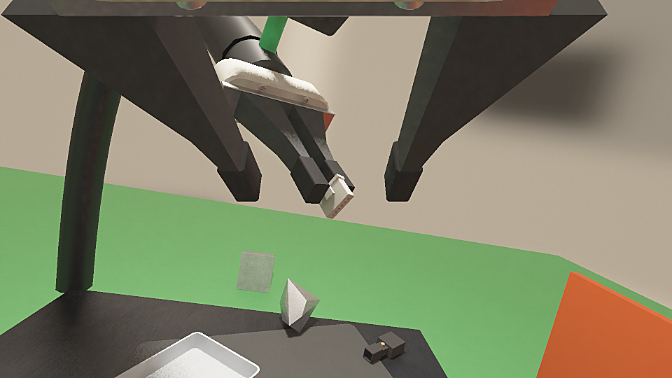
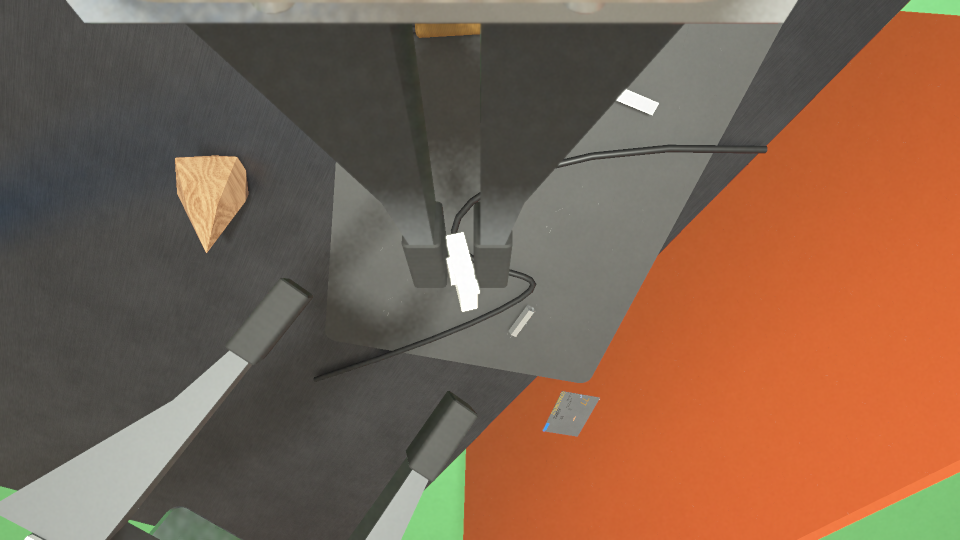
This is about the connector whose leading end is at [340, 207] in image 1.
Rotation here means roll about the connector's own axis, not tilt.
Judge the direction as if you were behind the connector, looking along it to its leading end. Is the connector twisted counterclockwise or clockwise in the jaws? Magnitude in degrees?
counterclockwise, 14 deg
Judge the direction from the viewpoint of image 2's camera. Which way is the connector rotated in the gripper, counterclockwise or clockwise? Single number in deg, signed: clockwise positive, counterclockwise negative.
-14
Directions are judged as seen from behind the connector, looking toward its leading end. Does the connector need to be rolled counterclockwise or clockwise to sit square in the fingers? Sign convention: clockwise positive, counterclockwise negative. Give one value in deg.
14
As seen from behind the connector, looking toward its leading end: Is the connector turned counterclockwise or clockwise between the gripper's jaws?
counterclockwise
